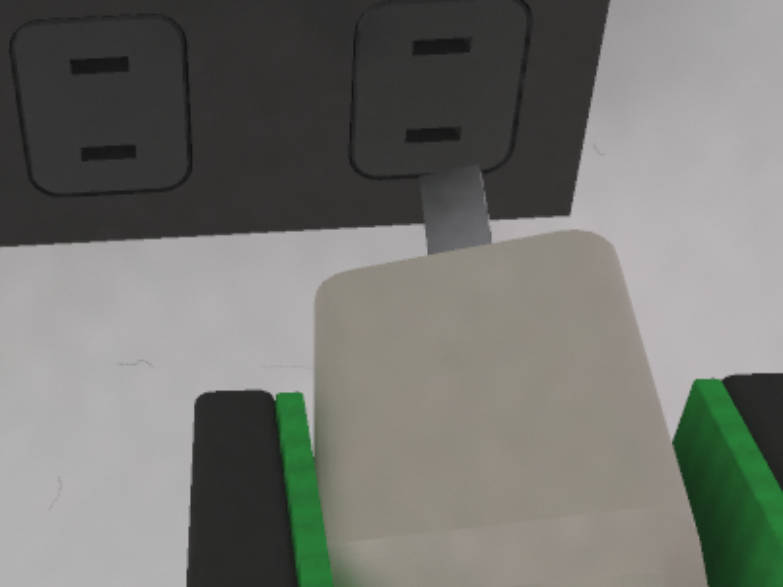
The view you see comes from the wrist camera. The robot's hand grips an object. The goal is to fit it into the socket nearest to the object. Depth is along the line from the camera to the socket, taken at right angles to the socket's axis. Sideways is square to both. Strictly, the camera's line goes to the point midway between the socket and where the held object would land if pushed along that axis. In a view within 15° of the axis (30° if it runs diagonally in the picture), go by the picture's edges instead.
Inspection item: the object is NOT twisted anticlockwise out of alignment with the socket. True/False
False

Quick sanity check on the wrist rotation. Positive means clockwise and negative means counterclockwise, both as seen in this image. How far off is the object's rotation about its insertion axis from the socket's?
-18°

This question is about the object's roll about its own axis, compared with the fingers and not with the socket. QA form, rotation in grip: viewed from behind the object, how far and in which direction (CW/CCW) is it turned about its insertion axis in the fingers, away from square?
20° CCW

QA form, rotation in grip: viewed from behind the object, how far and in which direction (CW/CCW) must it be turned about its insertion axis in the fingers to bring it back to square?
20° CW

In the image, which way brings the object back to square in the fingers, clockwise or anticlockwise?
clockwise

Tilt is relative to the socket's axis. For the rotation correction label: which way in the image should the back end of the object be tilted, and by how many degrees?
Right, 8°

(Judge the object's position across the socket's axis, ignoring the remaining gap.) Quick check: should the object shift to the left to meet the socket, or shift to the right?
It should shift to the right.

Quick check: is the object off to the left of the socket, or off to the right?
It's off to the left.

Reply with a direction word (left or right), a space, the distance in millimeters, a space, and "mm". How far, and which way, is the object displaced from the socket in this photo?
left 2.4 mm

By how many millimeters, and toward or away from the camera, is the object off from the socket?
4.0 mm away from the camera.

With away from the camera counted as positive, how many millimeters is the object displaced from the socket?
4.0 mm
